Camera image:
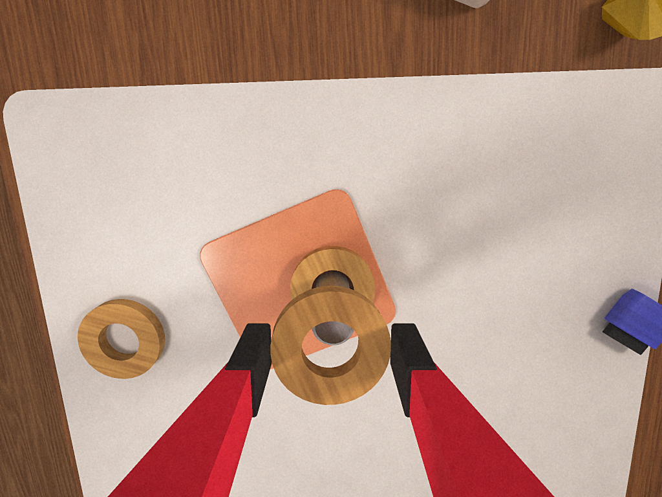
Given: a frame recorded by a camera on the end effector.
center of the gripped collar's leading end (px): (329, 341)
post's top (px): (333, 327)
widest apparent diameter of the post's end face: 36 px
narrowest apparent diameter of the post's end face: 33 px
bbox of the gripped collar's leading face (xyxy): [272, 285, 386, 393]
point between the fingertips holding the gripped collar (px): (331, 344)
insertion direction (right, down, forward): [0.00, -0.23, 0.97]
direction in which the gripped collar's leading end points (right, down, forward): [-0.07, -0.18, 0.98]
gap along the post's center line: 11.4 mm
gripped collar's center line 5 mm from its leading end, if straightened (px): (329, 346)
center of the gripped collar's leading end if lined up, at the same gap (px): (333, 338)
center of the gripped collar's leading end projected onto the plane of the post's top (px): (330, 329)
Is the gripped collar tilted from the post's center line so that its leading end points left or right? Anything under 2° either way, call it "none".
left
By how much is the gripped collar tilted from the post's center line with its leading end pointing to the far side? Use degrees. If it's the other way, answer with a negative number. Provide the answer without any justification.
3
